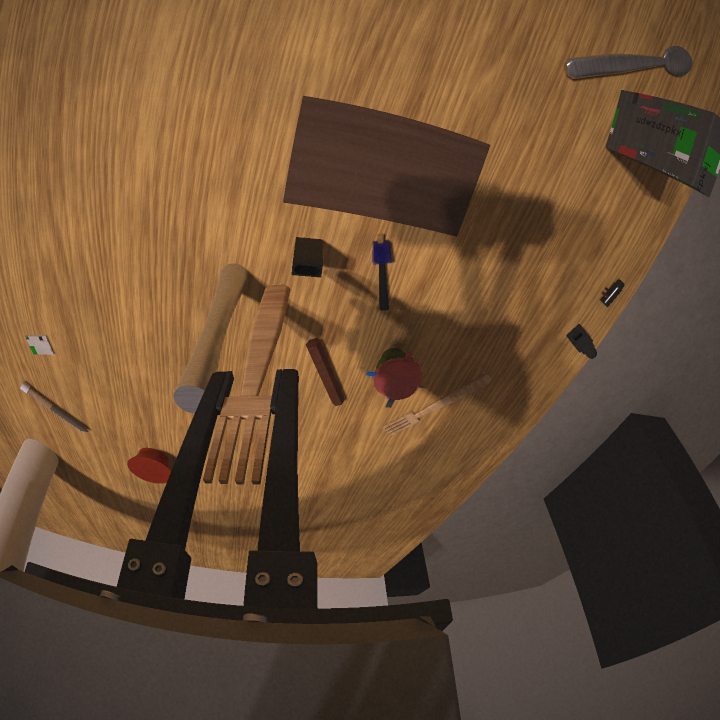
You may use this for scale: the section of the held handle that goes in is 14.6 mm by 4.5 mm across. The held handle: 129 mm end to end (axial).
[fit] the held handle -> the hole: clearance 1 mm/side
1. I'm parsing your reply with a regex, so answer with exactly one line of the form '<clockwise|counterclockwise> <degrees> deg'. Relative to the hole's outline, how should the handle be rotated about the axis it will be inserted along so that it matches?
clockwise 10 deg
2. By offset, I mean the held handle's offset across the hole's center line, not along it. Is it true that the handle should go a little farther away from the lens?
Yes
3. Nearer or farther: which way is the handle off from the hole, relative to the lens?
Nearer
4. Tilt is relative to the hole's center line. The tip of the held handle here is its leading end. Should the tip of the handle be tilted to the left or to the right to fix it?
The tip should be tilted to the left.
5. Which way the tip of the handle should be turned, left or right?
It should be turned to the left.
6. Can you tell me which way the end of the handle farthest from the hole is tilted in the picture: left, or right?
Left
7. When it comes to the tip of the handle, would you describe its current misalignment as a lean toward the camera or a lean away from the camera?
Away
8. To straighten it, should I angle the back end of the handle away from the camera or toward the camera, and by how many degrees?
Away from the camera, 2 degrees
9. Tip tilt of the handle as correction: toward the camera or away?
As correction, the tip should be tilted 2° toward the camera.
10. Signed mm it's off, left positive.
16.0 mm
